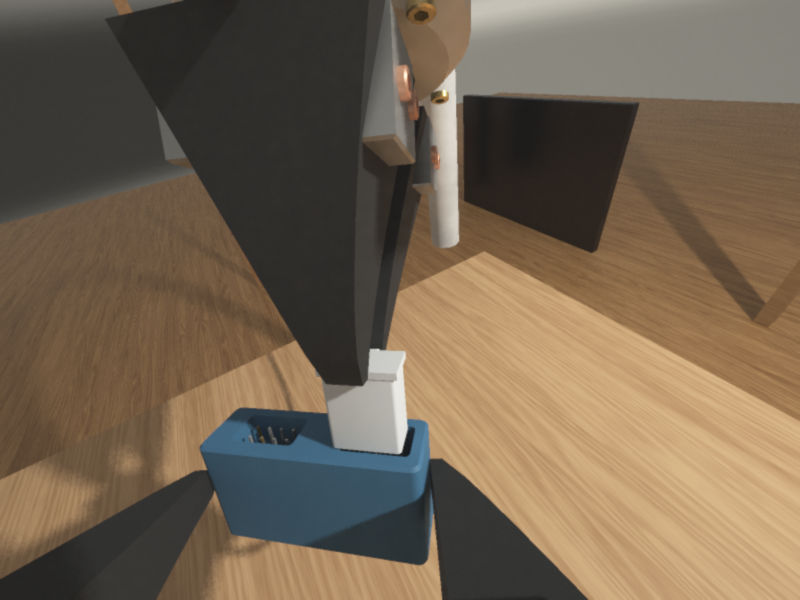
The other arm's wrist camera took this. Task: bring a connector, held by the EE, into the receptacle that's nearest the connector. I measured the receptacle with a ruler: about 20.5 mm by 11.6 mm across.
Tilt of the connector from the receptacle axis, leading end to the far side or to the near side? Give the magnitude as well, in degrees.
near side, 0.3 deg

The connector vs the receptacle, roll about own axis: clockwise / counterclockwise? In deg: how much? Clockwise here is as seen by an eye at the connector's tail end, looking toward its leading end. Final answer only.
0.0 deg

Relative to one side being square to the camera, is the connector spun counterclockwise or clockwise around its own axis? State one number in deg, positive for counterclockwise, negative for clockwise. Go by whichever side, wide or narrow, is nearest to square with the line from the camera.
-21.4

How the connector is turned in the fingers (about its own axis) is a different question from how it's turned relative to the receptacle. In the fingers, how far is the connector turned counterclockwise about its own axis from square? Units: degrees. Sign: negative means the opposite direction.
0.0

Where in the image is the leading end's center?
(371, 437)

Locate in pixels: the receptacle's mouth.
(378, 438)

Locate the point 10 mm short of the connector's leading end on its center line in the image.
(367, 408)

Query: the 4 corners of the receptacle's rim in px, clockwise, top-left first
(351, 422), (416, 427), (409, 457), (337, 450)

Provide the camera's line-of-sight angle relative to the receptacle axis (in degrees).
48.1 deg

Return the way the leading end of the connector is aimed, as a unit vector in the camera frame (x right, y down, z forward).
[0.07, 0.94, 0.34]

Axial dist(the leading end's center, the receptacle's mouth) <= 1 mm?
yes

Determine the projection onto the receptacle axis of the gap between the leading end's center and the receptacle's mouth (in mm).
0 mm

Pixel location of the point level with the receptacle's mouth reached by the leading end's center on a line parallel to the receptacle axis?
(371, 438)

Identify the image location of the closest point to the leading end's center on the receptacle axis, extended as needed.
(378, 437)
